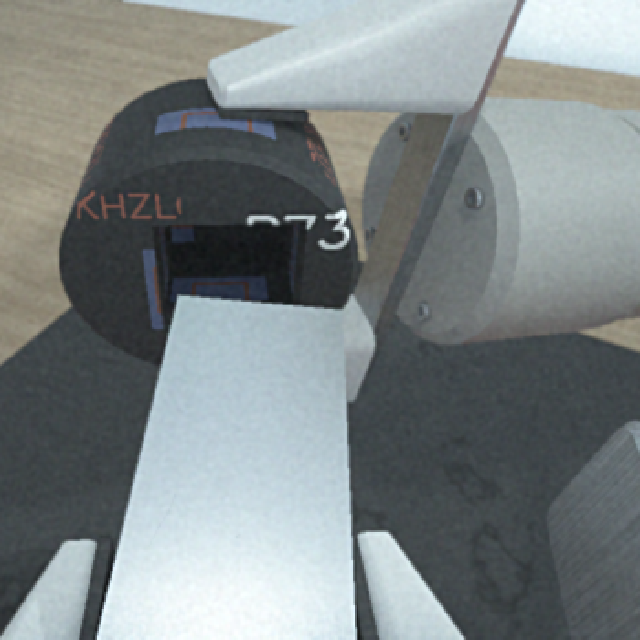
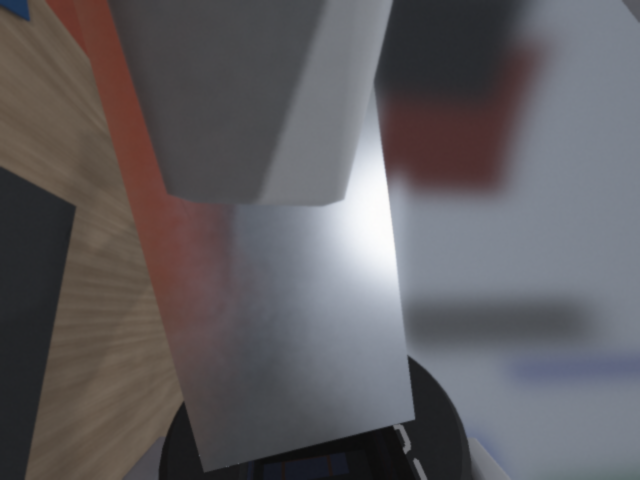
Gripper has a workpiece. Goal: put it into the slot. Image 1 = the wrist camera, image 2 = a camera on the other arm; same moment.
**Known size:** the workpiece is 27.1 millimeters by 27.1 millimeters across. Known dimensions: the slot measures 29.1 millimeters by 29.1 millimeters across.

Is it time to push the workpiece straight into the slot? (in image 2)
Not yet. Tilt the workpiece's rear end 8° right and 7° towards the camera, pivoting on its tip. Move the workpiece 2.0 mm right and 4.9 mm away from the camera. Then push it straight in.

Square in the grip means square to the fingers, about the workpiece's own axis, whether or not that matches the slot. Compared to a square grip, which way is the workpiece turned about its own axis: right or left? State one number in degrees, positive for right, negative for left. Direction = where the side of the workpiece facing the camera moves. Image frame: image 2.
1
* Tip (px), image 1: x=257, y=347
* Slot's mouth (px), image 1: x=230, y=281
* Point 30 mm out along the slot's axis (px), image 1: x=233, y=415
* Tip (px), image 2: x=305, y=380
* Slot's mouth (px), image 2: x=317, y=420
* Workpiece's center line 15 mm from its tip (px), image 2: x=289, y=298
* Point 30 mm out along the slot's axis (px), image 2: x=313, y=285
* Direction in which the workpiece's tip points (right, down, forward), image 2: [0.16, 0.97, 0.17]
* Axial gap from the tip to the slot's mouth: 14.7 mm
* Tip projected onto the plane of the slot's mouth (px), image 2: x=308, y=444
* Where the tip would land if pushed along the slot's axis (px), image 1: x=253, y=290
